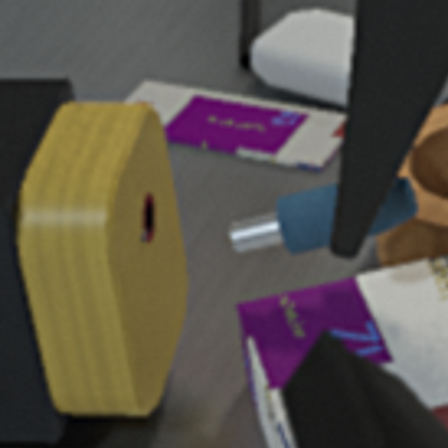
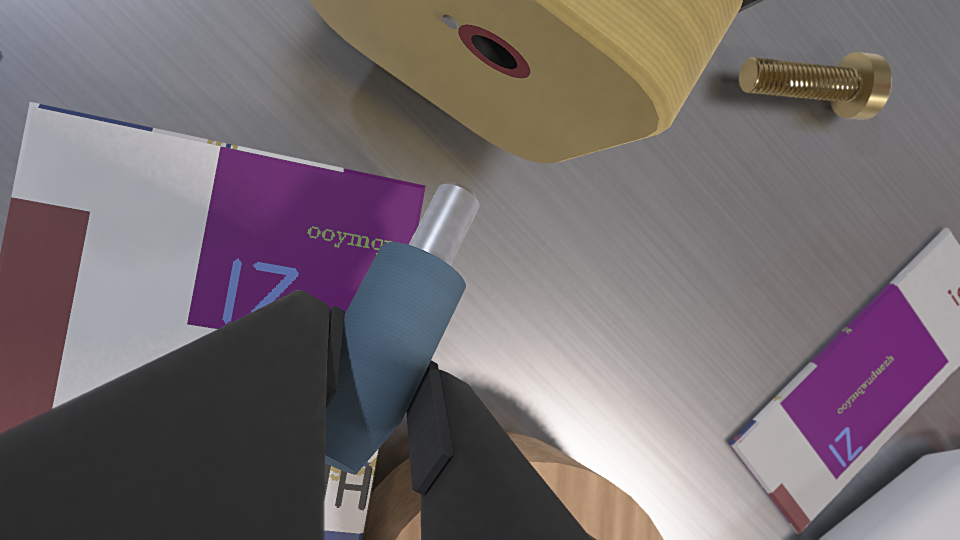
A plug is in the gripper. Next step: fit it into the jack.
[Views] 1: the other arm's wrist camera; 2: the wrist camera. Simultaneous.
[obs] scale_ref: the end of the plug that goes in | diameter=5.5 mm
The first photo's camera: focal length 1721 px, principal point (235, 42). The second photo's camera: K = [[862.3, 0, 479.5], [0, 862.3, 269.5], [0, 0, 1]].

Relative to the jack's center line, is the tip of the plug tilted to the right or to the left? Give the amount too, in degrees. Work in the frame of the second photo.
4° left
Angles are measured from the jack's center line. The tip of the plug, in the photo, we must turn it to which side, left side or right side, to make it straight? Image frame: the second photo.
right
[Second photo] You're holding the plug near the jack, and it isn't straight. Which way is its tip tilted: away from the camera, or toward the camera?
away
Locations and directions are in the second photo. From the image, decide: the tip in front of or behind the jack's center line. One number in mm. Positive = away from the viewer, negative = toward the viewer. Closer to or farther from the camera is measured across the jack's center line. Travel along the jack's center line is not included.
10.7
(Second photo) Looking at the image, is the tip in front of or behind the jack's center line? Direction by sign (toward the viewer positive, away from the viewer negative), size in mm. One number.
-10.7
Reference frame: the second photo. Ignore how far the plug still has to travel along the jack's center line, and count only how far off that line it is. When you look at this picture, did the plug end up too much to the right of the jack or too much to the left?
right
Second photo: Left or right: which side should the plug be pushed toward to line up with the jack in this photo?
left
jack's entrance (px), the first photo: (149, 217)
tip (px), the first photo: (232, 238)
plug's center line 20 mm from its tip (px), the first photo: (333, 214)
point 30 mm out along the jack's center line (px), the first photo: (311, 218)
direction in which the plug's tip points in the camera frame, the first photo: [-0.92, 0.26, 0.30]
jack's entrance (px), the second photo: (494, 52)
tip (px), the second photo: (461, 191)
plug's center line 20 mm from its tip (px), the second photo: (388, 335)
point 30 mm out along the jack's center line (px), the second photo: (347, 283)
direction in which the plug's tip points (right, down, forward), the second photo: [0.40, -0.84, 0.36]
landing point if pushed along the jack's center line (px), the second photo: (516, 103)
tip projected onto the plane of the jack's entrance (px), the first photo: (164, 238)
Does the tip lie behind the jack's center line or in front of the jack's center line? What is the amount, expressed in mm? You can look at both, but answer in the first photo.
11.4 mm behind
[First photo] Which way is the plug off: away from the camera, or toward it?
away
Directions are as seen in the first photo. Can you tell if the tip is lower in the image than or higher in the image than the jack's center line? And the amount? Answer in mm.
3.8 mm lower
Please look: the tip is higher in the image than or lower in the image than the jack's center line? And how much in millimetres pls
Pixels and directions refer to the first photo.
3.8 mm lower
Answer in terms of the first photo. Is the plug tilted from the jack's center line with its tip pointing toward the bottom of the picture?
yes
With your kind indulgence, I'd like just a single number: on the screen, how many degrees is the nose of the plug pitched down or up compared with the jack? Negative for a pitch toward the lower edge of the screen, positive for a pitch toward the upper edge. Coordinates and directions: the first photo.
-13°
